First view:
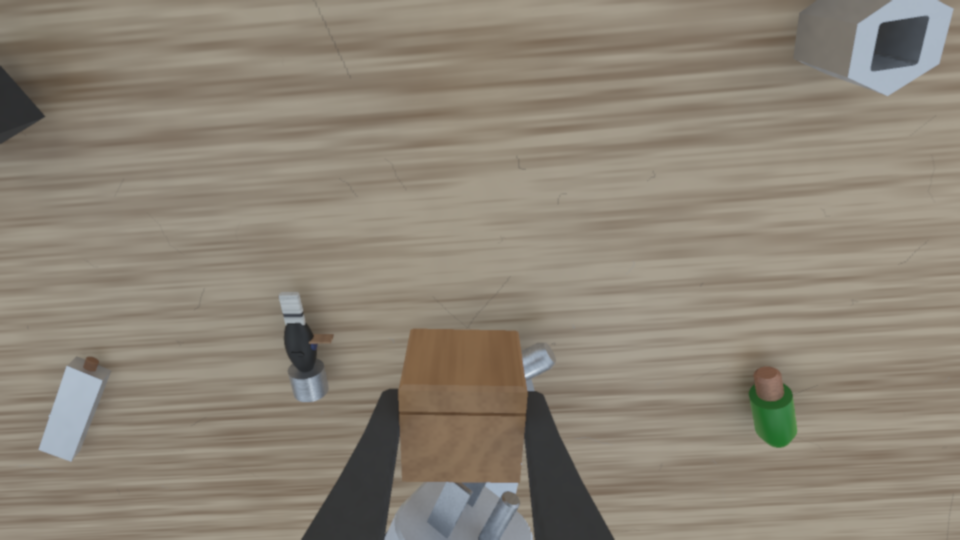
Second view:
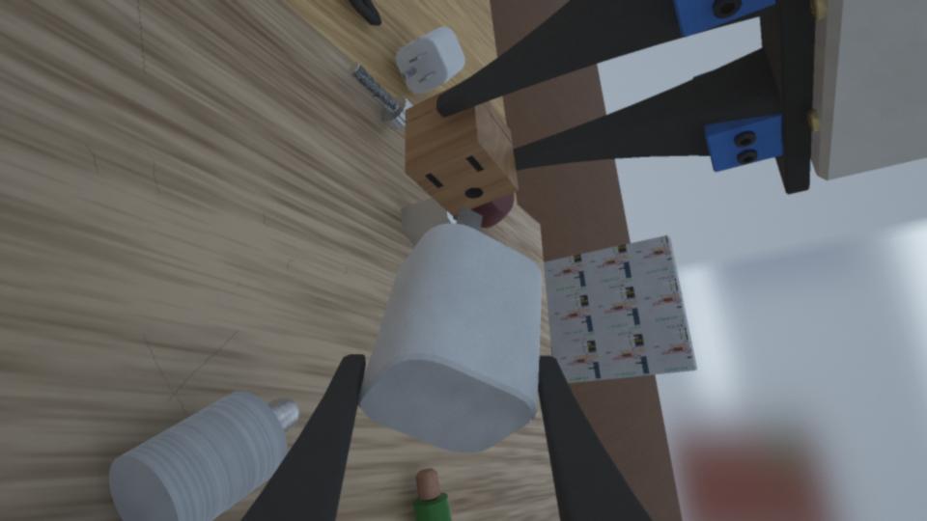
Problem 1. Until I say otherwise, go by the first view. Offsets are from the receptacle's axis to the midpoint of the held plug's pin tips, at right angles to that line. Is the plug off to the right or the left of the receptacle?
It's off to the right.

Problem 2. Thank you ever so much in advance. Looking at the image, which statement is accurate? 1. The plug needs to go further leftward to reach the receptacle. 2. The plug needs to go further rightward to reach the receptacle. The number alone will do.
1

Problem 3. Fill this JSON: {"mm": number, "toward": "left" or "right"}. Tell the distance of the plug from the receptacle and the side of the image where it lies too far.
{"mm": 7.2, "toward": "right"}

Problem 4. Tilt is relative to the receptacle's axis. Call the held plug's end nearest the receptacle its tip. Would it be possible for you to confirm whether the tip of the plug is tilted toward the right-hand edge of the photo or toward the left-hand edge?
It is tilted toward the right-hand edge.

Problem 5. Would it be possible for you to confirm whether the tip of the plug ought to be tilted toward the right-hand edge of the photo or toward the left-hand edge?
It ought to be tilted toward the left-hand edge.

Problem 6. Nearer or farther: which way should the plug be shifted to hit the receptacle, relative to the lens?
Nearer

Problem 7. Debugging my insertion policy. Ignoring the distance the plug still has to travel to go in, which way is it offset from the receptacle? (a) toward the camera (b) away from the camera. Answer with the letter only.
b
